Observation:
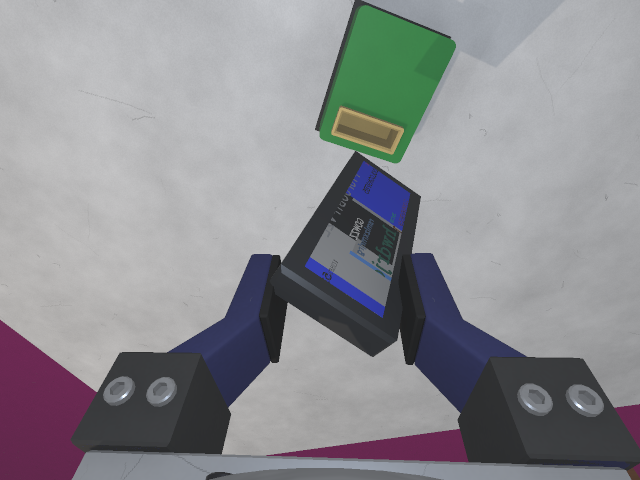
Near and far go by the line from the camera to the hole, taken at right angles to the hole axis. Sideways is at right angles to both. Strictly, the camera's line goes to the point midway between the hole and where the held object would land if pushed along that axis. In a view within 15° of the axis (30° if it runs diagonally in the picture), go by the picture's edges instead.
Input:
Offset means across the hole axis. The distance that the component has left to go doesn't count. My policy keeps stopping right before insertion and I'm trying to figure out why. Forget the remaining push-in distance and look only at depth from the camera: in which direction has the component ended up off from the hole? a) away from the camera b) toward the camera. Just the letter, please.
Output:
a
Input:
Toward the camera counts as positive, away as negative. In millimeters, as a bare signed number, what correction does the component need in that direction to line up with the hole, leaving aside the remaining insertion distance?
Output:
2.4
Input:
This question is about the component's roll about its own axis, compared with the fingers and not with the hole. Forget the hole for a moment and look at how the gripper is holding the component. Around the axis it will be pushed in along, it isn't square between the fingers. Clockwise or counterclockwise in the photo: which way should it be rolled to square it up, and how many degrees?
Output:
counterclockwise, 32 degrees
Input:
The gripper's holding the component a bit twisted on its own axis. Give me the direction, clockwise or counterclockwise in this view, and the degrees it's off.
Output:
Clockwise, 32°
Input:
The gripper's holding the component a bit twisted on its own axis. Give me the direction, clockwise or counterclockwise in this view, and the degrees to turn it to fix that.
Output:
Counterclockwise, 32°
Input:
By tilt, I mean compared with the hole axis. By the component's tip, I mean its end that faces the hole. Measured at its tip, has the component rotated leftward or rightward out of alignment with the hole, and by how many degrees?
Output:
Rightward, 16°
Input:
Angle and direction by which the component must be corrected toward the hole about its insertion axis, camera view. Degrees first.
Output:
12° counterclockwise
